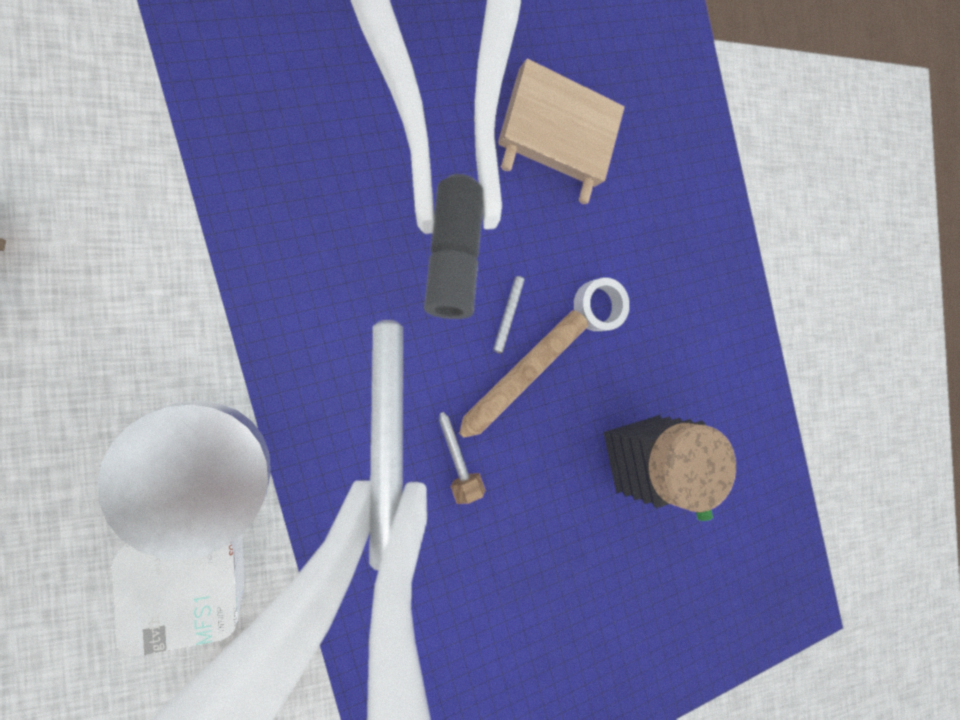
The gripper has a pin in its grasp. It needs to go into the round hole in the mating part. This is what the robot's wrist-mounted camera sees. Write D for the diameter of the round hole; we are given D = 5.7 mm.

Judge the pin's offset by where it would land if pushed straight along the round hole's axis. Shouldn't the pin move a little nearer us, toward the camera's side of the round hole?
No
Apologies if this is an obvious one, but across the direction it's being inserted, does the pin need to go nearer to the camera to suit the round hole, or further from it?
further
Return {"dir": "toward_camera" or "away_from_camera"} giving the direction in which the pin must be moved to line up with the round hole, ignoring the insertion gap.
{"dir": "away_from_camera"}
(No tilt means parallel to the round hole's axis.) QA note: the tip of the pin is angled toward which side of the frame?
Left
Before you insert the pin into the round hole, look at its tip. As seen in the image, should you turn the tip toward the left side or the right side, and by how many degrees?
The right side, 6 degrees
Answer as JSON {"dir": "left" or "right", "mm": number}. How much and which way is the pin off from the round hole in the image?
{"dir": "left", "mm": 10.9}
